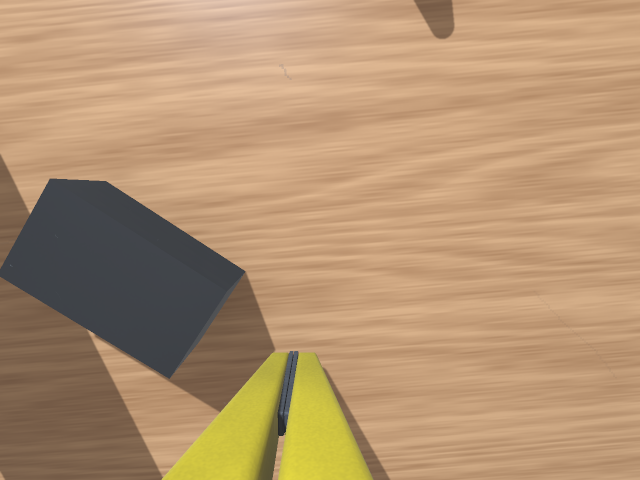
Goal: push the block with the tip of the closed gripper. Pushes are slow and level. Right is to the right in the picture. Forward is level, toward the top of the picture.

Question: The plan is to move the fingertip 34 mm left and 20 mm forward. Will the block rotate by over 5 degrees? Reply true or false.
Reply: false
